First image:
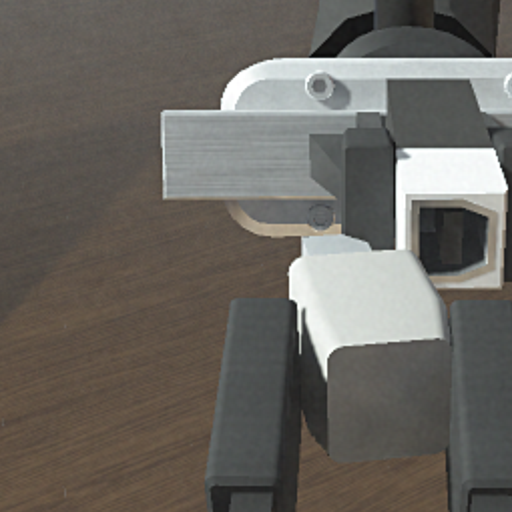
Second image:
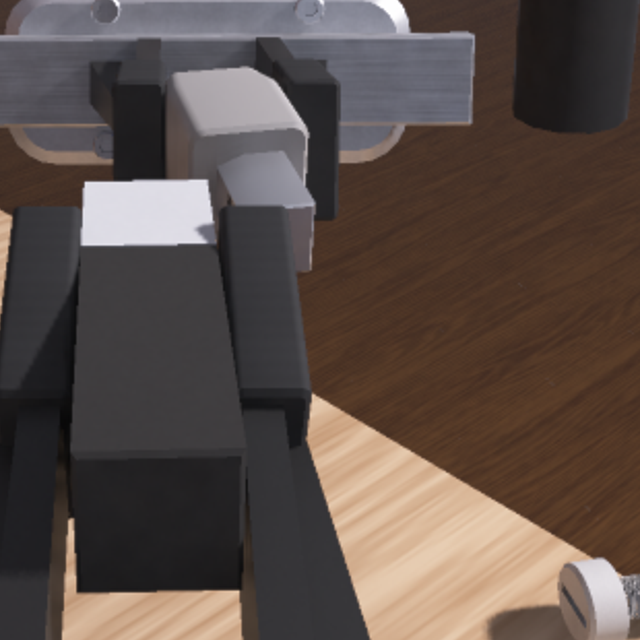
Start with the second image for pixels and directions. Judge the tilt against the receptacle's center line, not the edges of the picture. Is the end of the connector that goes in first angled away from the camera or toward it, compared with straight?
away
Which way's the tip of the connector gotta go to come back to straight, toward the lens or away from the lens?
Toward
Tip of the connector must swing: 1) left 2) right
1
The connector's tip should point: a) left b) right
a
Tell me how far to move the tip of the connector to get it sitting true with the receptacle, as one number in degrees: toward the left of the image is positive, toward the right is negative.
9°
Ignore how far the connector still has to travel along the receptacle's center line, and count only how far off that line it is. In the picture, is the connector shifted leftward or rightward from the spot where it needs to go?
It's shifted rightward.
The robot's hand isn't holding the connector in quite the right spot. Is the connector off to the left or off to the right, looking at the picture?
It's off to the right.
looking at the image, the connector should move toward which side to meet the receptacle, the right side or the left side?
the left side
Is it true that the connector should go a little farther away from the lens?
No
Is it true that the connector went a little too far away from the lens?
Yes
